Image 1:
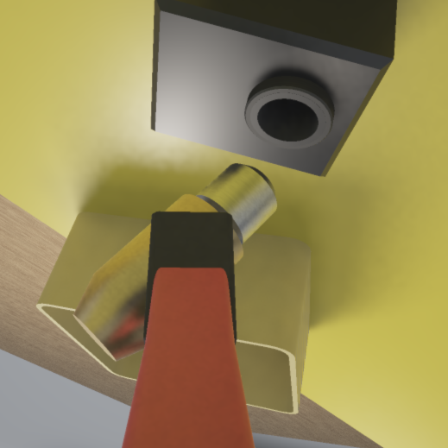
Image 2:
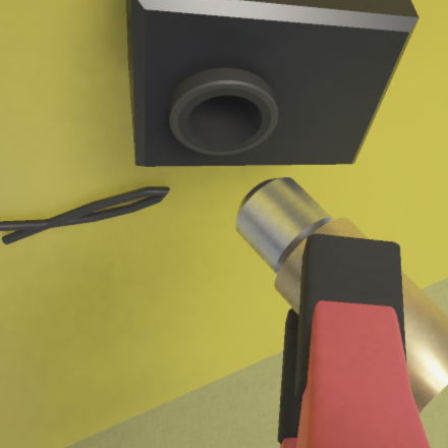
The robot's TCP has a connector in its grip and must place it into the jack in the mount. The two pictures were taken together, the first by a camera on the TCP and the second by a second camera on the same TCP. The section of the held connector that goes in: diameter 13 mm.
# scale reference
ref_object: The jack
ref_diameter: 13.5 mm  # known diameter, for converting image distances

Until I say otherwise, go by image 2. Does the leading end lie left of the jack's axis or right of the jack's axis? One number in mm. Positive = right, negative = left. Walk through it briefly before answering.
Leading end at (259, 199), jack at (225, 121)
Gap along the axis ≈ 18.1 mm
Pushed straight in, it lands at (243, 120)
Its miss has a component of 18.1 px right
Scale that way ≈ 5.52 px/mm
Offset = 18.1 / 5.52 = 3.3 mm
Final answer: 3.3

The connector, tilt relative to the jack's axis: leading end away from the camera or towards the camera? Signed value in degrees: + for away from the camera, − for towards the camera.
-3

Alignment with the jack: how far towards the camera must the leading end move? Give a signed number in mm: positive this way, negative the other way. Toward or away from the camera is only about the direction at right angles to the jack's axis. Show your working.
Image 2: leading end at (259, 199), jack at (225, 121)
Image 1: leading end at (257, 183), jack at (287, 121)
Let g be the gap along the axis, d the offset away from image 2's camera, and s the offset to the right in image 2
s ≈ 3.3 mm
In image 2 it looks 13.5 mm out along the axis: 0.74 g + 0.68 d - 0.01 s = 13.5
In image 1 it looks 13.3 mm out along the axis: 0.73 g - 0.68 d + 0.09 s = 13.3
Solving: g = 18.1 mm, d = 0.3 mm
Final answer: 0.3

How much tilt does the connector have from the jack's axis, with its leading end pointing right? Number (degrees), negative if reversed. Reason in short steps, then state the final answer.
Leading end at (259, 199)
30 mm back along its center line: (382, 326)
If it were straight, that would be at (293, 368)
The difference has a component of 97.6 px right
At about 6.73 px/mm, that's 97.6 / 6.73 = 14.5 mm
Its back end leans asin(14.5 / 30) = 29° that way, so its leading end points left
Final answer: -29
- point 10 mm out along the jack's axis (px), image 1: (280, 155)
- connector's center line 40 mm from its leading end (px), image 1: (107, 325)
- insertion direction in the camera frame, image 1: [0.24, -0.82, 0.53]
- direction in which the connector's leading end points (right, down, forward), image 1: [0.68, -0.62, 0.39]
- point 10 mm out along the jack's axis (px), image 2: (233, 164)
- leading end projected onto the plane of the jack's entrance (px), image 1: (272, 118)

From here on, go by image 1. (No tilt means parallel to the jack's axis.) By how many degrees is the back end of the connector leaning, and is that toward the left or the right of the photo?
29°, toward the left.

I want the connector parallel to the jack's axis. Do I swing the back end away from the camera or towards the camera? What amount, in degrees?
towards, 2°

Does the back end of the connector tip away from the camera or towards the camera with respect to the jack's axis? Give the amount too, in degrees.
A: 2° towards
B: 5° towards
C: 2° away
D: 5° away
C
